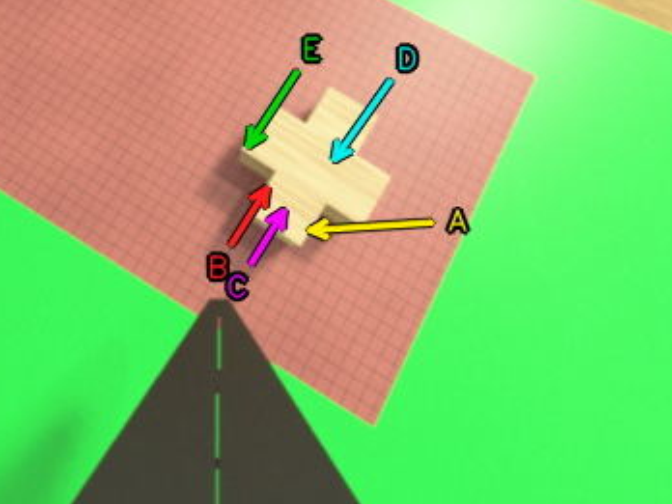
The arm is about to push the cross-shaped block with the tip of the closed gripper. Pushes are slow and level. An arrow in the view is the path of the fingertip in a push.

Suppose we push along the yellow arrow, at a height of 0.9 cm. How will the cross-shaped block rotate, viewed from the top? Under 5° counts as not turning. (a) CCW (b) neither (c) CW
c

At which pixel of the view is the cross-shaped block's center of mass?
(309, 168)

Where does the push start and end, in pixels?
From (431, 222) to (310, 230)
